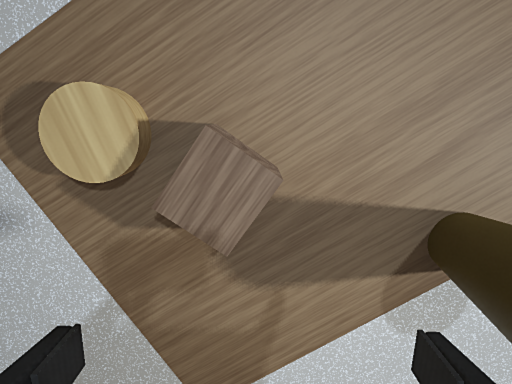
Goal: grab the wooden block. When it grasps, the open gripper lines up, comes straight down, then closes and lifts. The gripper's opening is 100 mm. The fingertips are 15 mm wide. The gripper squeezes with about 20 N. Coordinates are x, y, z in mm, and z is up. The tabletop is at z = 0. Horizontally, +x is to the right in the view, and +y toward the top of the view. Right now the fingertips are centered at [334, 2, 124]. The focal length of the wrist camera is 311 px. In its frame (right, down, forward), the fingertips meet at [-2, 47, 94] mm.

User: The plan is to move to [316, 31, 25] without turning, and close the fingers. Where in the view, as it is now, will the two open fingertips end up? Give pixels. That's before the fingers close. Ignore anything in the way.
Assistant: [136, 184] and [305, 187]

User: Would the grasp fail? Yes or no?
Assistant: No

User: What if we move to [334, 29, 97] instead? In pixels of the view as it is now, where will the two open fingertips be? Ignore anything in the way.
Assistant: [114, 226] and [384, 232]

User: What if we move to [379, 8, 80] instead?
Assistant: [240, 259] and [467, 264]
